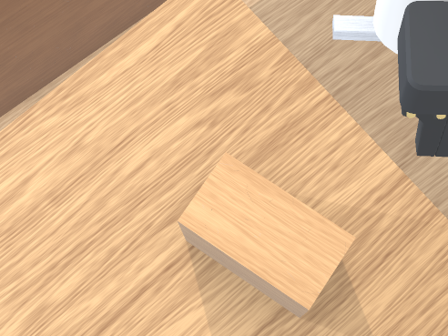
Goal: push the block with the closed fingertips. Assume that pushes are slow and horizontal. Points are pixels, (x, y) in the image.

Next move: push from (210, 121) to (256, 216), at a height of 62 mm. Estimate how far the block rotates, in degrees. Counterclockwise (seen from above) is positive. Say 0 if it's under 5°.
0
